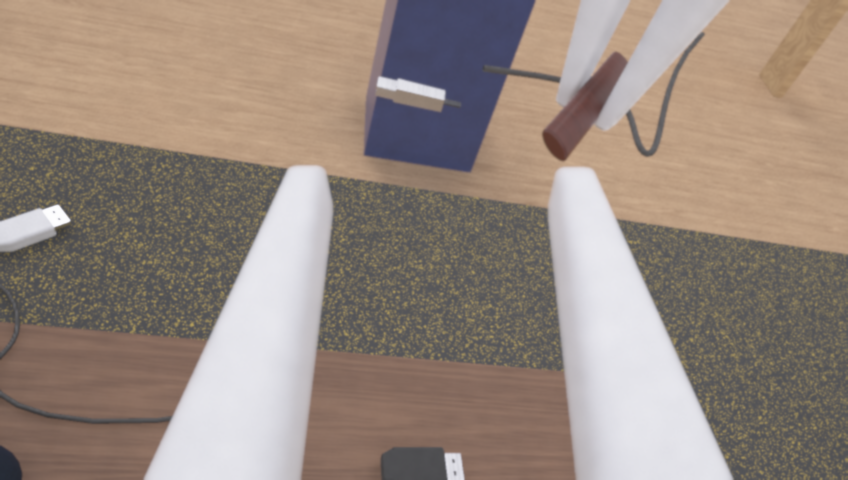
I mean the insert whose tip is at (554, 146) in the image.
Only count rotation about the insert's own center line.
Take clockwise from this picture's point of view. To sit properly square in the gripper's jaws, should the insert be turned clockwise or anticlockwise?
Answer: Anticlockwise
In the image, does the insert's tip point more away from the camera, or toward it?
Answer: Toward
